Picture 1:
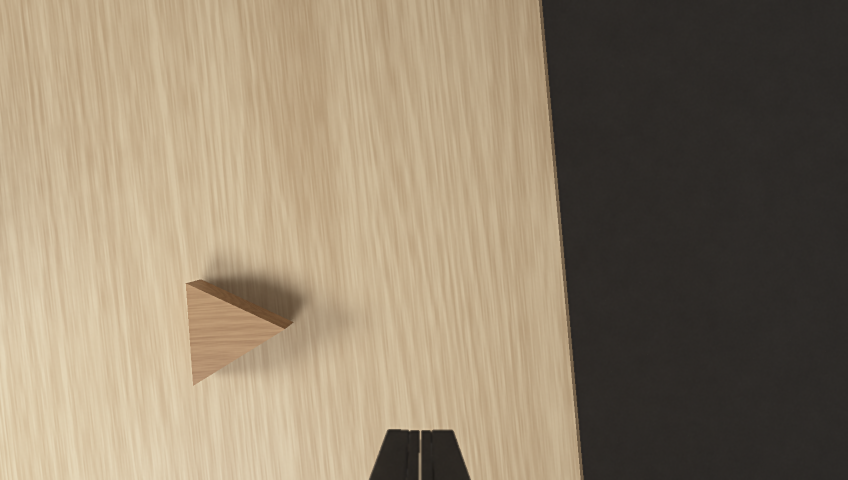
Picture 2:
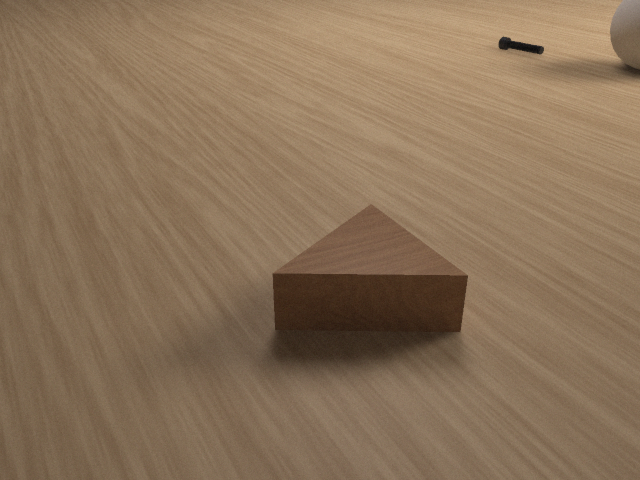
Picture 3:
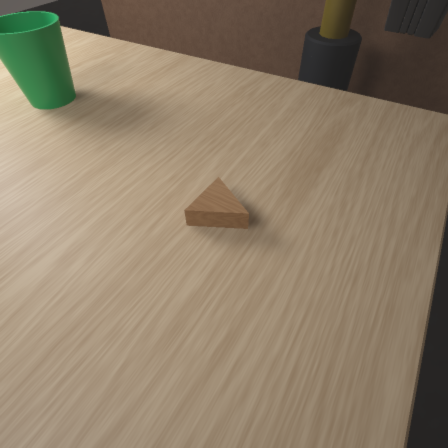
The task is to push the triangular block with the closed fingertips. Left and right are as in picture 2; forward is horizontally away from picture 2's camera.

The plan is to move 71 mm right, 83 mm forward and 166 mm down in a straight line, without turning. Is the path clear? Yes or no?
No
